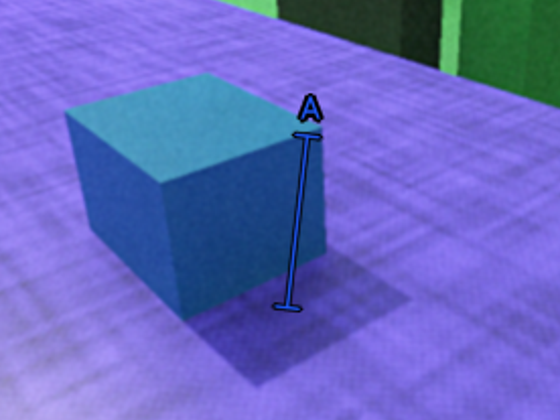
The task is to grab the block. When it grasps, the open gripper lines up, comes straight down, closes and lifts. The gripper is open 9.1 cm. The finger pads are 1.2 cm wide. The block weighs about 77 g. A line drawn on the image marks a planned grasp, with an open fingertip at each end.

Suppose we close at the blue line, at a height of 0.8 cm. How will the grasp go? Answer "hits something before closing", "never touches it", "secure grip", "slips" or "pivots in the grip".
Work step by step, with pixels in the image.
Open fingertips: (287, 307) and (307, 136)
Way in: clear.
The fingers overlap it by 2.8 cm from their tips.
They meet a corner or a slope.
That's too steep for friction to hold.
Answer: slips
